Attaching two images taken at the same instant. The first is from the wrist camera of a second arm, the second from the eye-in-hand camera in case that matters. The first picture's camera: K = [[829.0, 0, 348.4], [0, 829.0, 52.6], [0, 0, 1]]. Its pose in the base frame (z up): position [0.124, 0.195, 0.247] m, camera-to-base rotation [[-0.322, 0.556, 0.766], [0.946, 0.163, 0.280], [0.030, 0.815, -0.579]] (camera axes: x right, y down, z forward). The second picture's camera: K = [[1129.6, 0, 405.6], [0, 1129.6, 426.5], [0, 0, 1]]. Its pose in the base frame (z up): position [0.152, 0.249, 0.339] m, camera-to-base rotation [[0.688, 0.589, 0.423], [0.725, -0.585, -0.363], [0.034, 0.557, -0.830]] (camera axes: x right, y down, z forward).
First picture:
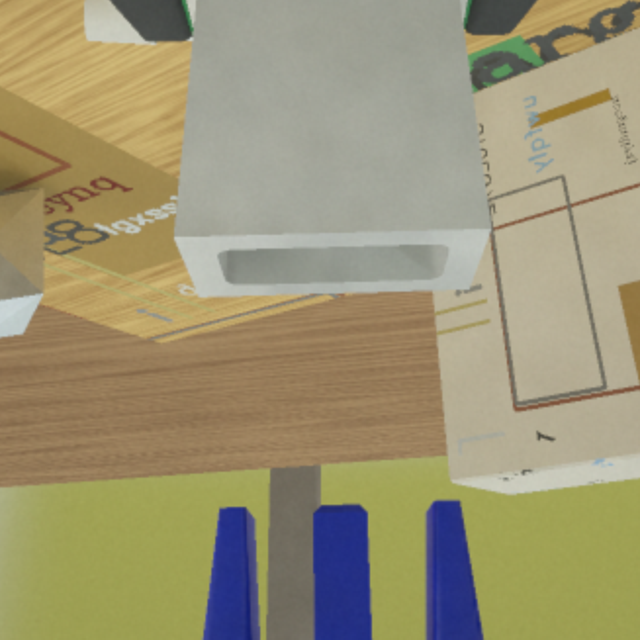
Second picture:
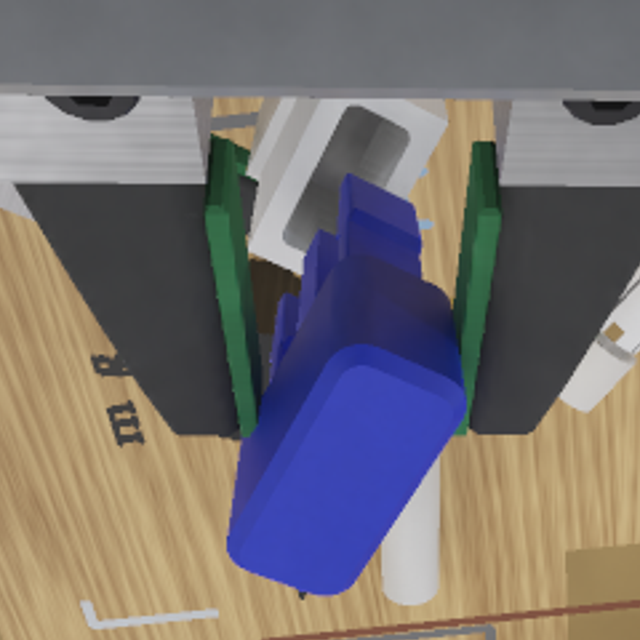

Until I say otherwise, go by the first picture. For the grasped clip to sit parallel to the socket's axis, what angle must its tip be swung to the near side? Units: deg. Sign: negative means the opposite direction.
0.0

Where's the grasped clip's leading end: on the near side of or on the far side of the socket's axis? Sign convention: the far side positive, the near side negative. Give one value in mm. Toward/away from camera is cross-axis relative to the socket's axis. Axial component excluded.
+0.1

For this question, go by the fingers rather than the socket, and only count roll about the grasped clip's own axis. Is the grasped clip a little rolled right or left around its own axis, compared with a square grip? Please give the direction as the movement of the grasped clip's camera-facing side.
Right

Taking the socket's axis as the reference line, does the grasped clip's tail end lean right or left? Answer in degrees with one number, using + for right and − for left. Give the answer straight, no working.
0.0
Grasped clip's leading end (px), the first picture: (340, 510)
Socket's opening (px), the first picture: (334, 265)
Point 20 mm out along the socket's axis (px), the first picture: (340, 561)
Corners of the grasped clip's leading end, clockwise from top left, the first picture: (218, 507), (460, 499), (449, 512), (230, 520)
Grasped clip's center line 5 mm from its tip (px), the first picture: (342, 599)
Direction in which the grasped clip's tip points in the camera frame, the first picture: [-0.03, -0.82, 0.57]
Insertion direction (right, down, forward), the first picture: [-0.03, -0.82, 0.57]
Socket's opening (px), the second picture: (344, 188)
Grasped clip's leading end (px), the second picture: (344, 256)
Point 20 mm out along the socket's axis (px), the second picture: (343, 270)
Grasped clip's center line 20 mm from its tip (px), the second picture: (343, 363)
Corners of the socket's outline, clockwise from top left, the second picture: (349, 100), (414, 133), (340, 269), (278, 240)
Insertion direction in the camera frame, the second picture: [-0.04, -0.56, 0.83]
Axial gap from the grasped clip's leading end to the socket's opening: 17.0 mm
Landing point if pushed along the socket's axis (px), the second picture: (345, 188)
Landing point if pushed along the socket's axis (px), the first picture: (334, 266)
